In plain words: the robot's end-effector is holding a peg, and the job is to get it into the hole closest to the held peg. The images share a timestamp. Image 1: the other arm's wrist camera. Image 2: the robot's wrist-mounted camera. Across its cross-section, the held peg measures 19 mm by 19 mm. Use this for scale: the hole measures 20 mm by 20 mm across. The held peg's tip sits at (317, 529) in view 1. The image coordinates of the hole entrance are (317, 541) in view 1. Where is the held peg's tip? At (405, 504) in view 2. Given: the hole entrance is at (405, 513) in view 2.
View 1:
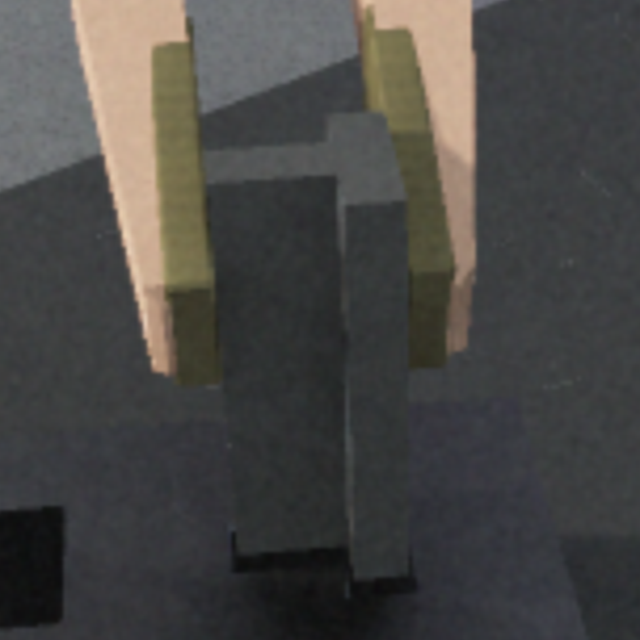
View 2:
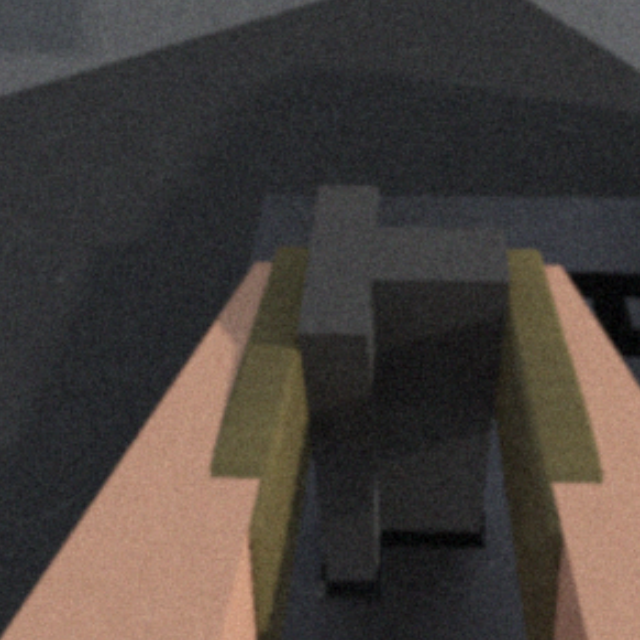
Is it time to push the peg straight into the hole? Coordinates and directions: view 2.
Yes. It's lined up and straight, so slide it straight in.
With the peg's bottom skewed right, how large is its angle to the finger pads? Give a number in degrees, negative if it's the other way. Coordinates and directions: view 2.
0.0
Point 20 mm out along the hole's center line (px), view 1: (311, 402)
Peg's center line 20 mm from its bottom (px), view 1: (311, 388)
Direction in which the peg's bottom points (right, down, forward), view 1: [0.02, 0.75, 0.66]
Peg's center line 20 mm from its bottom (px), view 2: (406, 417)
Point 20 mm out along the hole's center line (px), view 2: (406, 429)
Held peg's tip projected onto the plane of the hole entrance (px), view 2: (405, 511)
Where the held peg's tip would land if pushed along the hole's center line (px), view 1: (318, 543)
